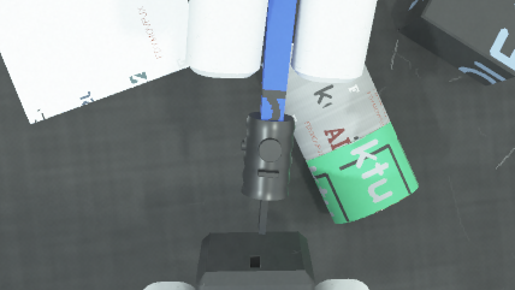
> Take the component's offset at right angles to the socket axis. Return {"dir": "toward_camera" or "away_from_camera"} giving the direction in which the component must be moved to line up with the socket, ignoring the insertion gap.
{"dir": "away_from_camera"}
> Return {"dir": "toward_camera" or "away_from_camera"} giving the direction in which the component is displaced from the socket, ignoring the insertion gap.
{"dir": "toward_camera"}
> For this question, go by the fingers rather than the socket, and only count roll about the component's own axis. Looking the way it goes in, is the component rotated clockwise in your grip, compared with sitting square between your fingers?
Yes
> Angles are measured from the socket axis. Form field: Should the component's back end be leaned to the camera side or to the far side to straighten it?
The back end should be leaned 2° to the camera side.
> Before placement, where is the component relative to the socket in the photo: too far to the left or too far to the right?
It's too far to the right.
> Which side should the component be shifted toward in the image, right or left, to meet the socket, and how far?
Left, 1.4 mm
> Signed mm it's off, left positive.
-1.4 mm
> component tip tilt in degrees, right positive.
-5
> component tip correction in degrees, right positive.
5
